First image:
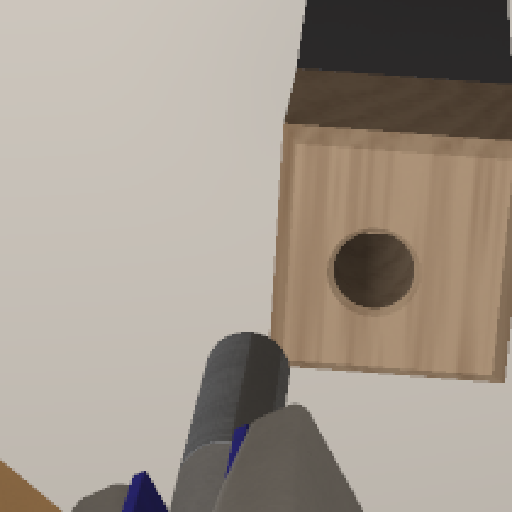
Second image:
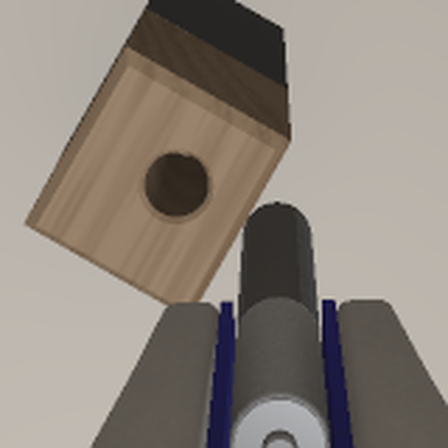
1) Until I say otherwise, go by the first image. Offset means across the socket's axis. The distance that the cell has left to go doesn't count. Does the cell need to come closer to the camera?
Yes.
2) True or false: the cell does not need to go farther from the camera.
True
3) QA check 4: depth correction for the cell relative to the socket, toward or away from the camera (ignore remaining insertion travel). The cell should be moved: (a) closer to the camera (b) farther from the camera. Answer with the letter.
a
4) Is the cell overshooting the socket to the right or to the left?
left
